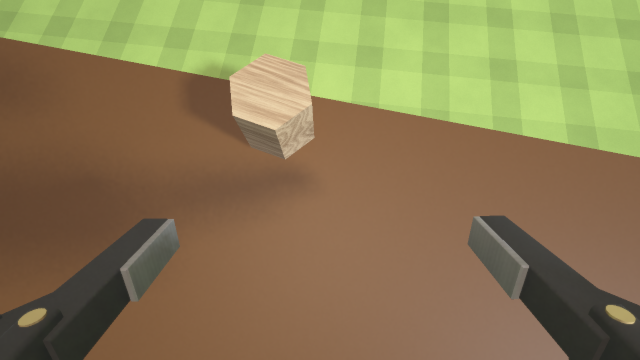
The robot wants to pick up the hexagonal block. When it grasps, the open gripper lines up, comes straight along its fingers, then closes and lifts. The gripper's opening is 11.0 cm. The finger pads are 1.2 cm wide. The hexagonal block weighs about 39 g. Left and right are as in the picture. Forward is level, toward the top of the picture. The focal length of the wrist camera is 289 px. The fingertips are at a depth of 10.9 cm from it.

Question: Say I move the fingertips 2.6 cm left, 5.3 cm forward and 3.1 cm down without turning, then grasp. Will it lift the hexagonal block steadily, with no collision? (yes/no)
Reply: no
